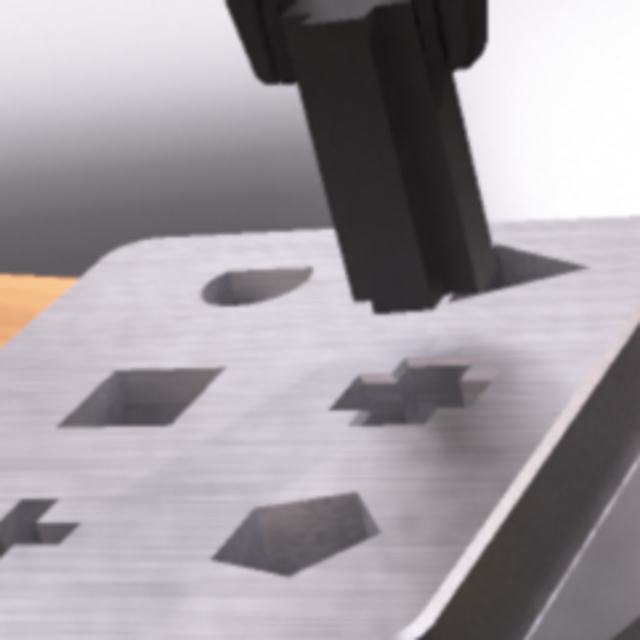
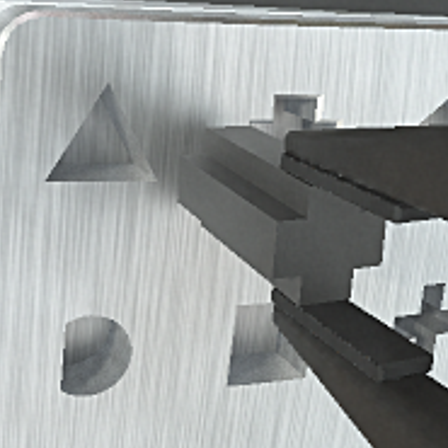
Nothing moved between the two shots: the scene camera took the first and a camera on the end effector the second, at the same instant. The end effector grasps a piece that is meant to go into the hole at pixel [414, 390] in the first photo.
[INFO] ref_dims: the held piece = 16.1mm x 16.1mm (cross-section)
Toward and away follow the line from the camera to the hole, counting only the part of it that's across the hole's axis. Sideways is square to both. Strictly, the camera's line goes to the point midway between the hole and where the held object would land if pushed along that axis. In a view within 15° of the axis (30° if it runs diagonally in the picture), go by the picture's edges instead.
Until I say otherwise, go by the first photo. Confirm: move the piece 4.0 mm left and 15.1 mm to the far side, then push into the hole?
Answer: Not yet. That move goes the wrong way. Roll the piece 2 degrees clockwise, as seen from its tail end. Move the piece 4.0 mm left and 15.1 mm to the near side. Then slide it straight in.
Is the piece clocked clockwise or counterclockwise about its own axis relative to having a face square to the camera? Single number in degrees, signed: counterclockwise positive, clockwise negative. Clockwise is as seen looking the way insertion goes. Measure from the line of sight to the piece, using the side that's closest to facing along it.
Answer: -24
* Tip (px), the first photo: (425, 284)
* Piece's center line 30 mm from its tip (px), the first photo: (366, 41)
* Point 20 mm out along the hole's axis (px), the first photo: (377, 228)
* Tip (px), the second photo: (226, 175)
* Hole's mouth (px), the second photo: (294, 147)
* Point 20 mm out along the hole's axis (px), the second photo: (353, 173)
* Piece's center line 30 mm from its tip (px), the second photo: (313, 232)
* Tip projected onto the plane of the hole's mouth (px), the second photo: (210, 166)
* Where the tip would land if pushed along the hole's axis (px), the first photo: (436, 334)
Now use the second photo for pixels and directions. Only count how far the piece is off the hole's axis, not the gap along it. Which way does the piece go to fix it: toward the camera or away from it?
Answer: Away from the camera, 12.5 mm.
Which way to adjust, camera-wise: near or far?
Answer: Far.
